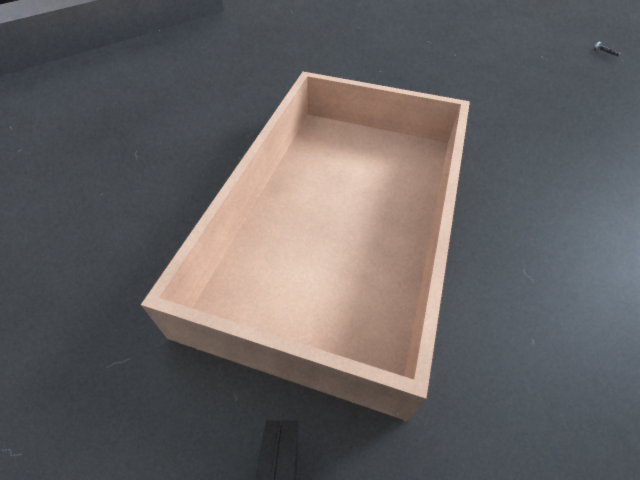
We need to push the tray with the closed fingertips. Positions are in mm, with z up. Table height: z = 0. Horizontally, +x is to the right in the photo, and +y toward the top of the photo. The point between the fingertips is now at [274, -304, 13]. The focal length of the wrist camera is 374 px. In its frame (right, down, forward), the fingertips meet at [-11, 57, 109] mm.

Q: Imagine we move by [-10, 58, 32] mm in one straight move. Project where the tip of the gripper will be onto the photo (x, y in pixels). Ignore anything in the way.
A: [254, 214]

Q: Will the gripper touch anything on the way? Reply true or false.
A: true

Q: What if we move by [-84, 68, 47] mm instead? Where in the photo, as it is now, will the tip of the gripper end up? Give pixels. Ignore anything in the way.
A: [7, 156]
